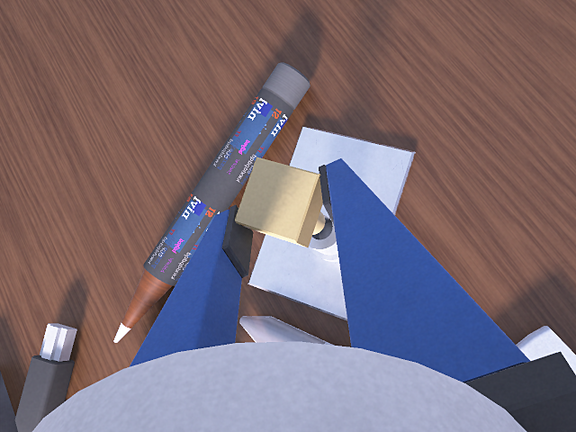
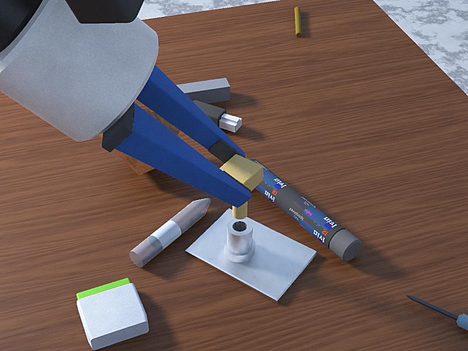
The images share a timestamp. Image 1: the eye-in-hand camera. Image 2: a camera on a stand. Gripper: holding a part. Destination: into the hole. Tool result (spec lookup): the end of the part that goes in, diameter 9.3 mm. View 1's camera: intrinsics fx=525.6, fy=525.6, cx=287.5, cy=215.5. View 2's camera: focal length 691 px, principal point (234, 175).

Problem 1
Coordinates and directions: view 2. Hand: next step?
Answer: It's lined up and straight, so guide it straight in.
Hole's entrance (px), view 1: (320, 227)
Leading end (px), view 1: (312, 221)
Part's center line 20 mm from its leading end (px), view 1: (295, 210)
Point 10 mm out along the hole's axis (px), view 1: (313, 222)
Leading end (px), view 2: (239, 214)
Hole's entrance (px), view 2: (239, 226)
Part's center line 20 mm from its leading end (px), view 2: (239, 190)
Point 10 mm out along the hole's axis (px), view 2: (239, 215)
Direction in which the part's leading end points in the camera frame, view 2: [0.01, 0.76, 0.65]
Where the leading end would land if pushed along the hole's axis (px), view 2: (239, 226)
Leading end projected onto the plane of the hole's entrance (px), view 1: (320, 227)
